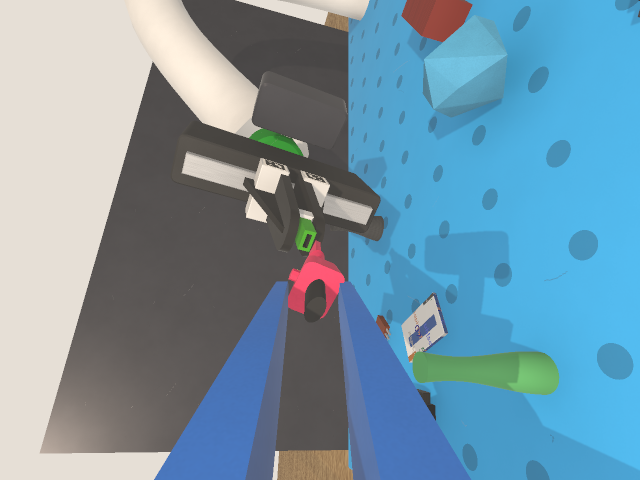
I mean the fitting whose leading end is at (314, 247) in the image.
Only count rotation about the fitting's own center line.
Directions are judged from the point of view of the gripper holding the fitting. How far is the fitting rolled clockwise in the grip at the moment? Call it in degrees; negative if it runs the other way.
25.0
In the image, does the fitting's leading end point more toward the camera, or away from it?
away
